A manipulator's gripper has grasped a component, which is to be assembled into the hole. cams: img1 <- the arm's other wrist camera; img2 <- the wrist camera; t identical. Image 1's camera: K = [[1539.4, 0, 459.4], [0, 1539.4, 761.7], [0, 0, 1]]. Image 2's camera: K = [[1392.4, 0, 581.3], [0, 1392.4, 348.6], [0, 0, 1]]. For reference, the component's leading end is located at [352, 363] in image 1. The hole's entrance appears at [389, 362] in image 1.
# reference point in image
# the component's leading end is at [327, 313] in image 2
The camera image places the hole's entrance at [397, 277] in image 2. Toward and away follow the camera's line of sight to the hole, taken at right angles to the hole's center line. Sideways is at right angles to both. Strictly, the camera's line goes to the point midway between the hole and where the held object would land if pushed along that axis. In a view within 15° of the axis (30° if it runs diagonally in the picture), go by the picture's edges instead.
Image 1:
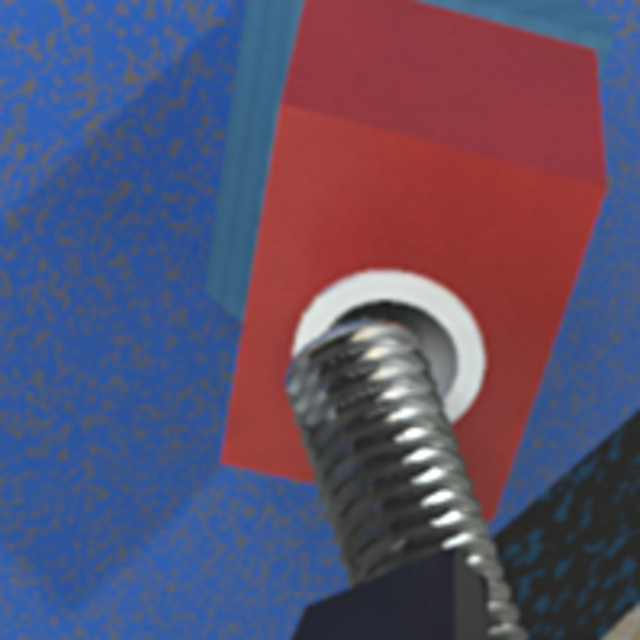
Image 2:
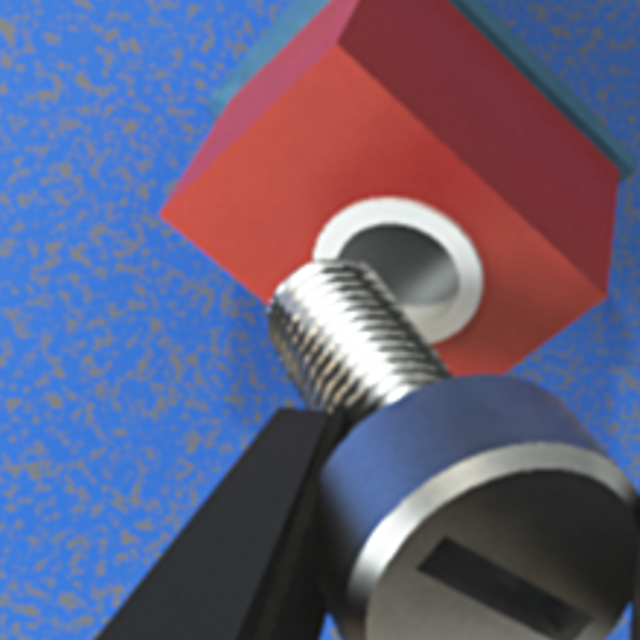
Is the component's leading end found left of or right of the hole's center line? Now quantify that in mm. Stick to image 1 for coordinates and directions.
Left, 4 mm

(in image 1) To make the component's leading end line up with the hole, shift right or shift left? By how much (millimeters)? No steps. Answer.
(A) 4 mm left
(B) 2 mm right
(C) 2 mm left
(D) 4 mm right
D

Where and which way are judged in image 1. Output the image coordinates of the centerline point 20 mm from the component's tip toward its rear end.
[405, 519]

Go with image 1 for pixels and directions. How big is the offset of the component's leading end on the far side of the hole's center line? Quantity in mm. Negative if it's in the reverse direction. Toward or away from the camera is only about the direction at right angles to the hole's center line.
-6

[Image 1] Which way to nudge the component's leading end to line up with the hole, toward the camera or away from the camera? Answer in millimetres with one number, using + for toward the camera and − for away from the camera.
-6

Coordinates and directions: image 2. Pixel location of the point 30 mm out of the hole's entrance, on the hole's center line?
[350, 421]

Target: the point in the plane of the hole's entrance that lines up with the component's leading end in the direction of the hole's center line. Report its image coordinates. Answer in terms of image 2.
[343, 271]

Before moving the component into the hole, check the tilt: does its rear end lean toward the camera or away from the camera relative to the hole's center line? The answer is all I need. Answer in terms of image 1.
Away

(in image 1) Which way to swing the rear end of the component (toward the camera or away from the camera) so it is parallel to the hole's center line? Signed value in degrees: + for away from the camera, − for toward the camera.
-20

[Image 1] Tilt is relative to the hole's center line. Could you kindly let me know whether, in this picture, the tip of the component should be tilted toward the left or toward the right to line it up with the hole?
The tip should be tilted toward the right.

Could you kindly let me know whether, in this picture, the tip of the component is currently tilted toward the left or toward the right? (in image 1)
The tip is tilted toward the left.

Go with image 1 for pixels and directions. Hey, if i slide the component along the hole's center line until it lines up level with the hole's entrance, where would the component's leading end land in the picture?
[358, 314]

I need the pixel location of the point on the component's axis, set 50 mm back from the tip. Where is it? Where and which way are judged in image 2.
[477, 544]

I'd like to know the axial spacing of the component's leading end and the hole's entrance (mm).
10 mm

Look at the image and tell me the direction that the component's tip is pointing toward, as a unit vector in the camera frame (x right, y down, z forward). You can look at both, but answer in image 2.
[-0.43, -0.46, 0.78]
